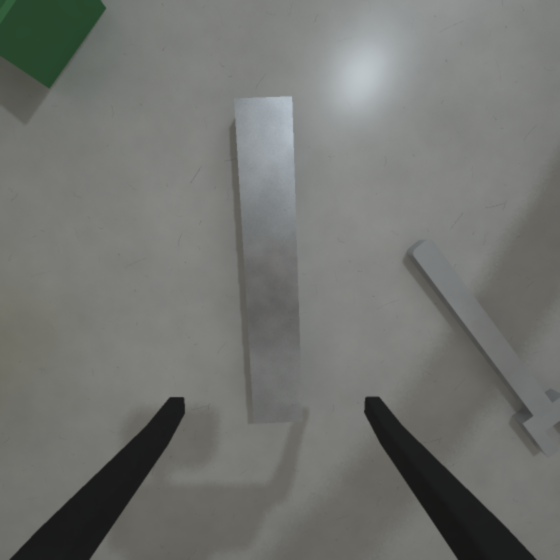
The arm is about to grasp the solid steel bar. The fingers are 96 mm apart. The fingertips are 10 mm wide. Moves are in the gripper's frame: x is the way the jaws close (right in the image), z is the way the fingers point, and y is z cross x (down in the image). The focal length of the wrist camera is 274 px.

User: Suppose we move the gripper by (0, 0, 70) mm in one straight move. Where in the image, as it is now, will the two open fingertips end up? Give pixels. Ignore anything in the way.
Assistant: (214, 352) and (336, 352)

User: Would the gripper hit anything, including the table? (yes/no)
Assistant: no

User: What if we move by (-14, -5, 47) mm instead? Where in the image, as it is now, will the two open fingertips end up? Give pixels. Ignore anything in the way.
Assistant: (186, 358) and (324, 358)

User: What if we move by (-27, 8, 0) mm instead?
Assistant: (134, 419) and (313, 419)

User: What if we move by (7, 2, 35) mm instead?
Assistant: (213, 377) and (357, 377)
